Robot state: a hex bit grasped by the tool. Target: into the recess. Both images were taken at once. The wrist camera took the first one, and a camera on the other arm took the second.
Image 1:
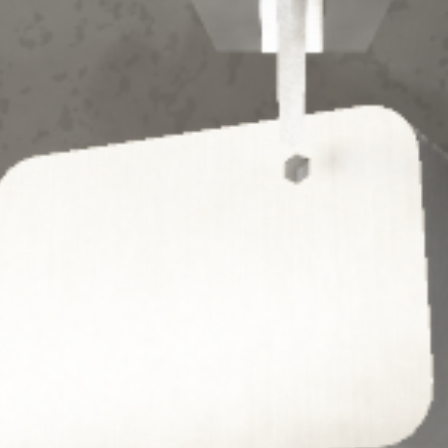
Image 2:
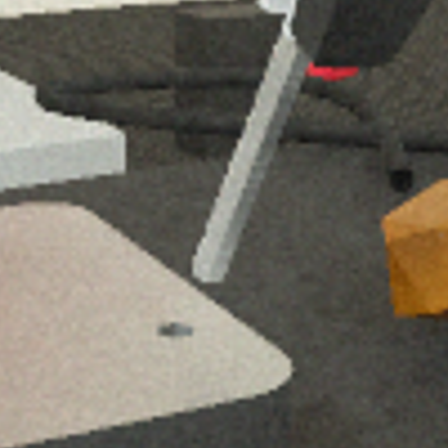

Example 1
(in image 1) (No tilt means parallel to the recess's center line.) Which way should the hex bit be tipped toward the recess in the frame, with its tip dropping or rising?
rising

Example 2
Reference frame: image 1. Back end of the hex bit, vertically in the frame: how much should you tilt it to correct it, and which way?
7.7°, down

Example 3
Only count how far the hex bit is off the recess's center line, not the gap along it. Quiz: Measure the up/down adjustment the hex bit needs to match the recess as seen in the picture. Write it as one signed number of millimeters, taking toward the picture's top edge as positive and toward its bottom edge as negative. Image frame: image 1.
-3 mm

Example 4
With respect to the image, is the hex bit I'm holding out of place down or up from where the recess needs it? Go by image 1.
up

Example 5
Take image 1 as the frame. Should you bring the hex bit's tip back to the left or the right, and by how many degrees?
The right, 23.1°

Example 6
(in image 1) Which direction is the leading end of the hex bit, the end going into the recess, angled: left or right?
left

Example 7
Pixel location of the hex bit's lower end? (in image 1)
(291, 135)

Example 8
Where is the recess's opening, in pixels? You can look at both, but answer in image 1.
(296, 168)

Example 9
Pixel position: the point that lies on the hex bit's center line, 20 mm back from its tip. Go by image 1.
(291, 73)

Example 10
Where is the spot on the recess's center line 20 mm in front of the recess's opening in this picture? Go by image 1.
(239, 133)

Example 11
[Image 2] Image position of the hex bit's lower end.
(206, 273)

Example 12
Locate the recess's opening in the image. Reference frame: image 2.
(175, 330)

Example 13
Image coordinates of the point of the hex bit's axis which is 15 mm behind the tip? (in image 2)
(248, 168)

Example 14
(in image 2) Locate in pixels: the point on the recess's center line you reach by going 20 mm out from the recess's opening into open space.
(175, 163)

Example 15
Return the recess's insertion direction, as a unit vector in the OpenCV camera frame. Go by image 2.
[0.01, 0.95, 0.31]

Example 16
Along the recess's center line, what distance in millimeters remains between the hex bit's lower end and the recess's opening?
7 mm

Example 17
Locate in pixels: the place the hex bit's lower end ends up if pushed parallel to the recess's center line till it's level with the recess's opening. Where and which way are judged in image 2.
(205, 333)

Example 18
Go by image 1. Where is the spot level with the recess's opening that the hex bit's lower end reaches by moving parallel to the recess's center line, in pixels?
(311, 148)

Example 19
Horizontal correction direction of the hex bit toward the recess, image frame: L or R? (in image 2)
L

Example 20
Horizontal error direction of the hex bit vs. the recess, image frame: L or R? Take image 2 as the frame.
R
